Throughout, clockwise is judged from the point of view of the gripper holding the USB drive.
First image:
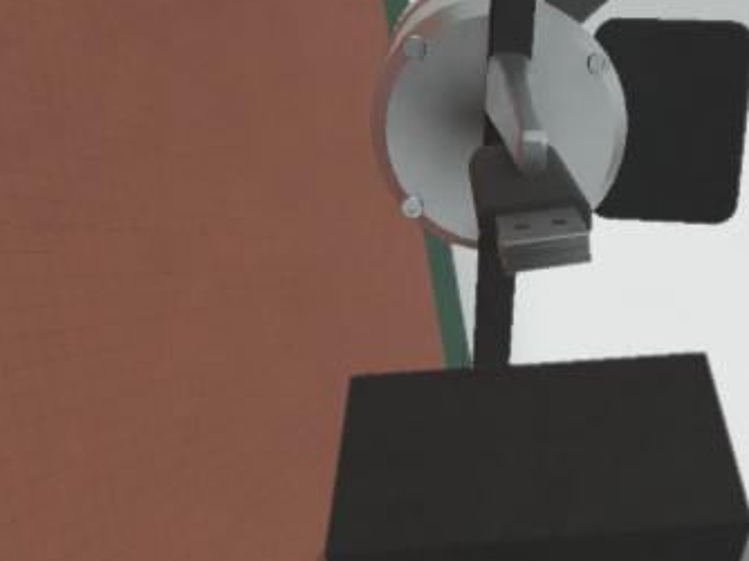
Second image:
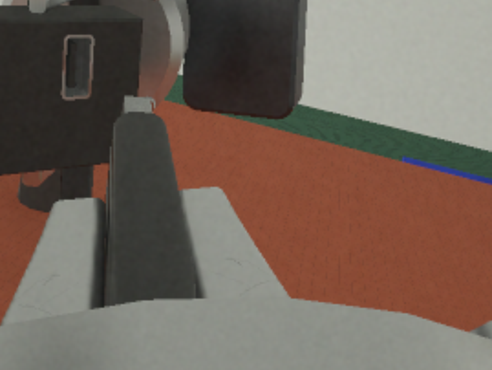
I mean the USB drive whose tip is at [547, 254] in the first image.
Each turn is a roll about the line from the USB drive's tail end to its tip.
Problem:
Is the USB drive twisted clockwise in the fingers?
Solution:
Yes
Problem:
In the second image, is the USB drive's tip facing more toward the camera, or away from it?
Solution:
Away
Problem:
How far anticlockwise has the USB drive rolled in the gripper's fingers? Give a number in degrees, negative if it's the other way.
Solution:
-10.4
